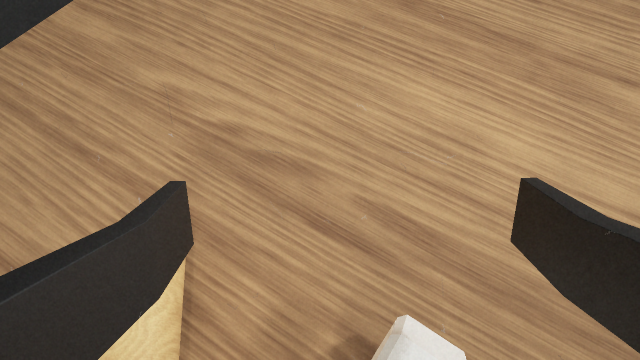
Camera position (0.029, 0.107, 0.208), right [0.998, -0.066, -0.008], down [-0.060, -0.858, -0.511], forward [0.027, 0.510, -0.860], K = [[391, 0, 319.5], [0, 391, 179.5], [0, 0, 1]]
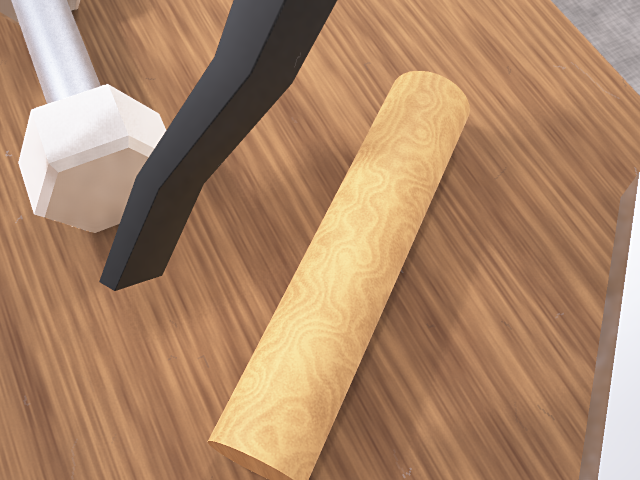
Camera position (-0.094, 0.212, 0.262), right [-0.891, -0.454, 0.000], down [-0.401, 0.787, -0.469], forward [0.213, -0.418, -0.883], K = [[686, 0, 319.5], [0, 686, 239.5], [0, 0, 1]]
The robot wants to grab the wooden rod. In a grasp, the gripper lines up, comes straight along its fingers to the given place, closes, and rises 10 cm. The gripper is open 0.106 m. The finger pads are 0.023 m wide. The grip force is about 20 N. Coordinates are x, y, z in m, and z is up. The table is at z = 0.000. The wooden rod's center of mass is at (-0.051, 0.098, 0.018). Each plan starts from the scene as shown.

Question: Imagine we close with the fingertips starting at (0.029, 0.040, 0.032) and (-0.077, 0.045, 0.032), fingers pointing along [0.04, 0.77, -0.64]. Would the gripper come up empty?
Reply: No

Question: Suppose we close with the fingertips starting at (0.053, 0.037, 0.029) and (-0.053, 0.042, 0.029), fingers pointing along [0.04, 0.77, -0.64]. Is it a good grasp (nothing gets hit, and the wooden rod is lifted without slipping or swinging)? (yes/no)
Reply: no

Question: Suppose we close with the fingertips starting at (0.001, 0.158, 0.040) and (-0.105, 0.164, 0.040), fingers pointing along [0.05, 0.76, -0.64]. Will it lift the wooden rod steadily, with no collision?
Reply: No.

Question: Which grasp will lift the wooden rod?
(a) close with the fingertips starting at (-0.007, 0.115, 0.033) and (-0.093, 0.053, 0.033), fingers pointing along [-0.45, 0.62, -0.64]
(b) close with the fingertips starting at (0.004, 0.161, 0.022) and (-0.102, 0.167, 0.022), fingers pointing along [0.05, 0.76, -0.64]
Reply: (b)

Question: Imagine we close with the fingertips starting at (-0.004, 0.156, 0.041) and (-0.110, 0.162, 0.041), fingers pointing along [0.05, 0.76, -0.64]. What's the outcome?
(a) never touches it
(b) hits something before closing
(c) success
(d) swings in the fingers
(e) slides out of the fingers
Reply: e

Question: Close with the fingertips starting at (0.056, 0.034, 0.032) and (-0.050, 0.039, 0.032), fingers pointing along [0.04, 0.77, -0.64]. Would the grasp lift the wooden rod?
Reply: No.

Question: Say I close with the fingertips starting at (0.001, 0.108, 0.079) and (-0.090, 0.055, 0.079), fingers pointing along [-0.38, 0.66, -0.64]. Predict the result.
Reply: The fingers miss it, and close on air.

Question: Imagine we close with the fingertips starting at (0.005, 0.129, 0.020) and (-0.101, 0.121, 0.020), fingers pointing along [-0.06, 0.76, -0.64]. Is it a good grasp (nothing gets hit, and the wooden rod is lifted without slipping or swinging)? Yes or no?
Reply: Yes

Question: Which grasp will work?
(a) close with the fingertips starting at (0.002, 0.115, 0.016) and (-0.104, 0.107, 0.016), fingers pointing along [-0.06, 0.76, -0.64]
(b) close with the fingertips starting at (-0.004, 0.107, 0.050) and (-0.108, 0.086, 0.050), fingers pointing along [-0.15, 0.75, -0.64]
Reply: (a)
